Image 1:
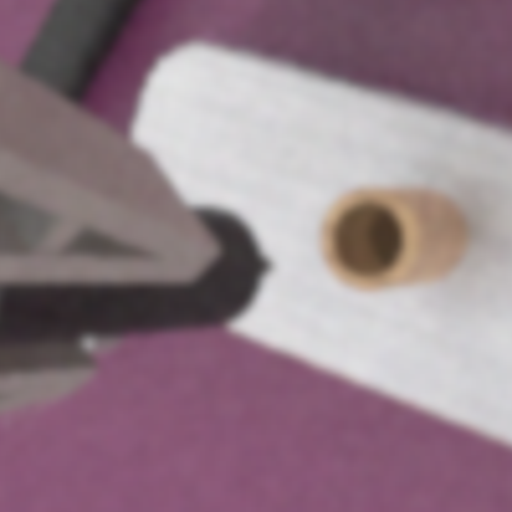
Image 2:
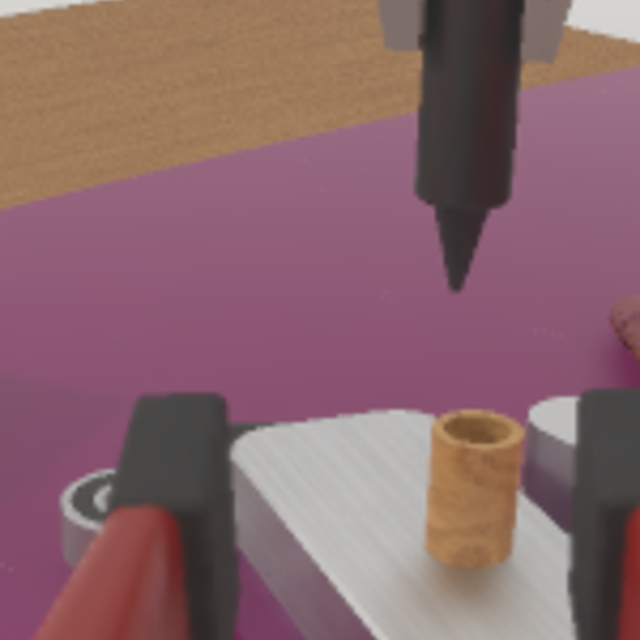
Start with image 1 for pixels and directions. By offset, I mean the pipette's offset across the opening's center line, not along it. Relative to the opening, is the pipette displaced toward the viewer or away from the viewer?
Away from the viewer
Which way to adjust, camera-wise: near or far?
Near.
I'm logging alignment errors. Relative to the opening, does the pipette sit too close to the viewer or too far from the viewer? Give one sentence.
It sits too far from the viewer.
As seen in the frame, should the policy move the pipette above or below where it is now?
Above
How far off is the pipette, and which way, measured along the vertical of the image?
3 mm toward the bottom
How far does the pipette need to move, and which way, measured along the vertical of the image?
3 mm toward the top
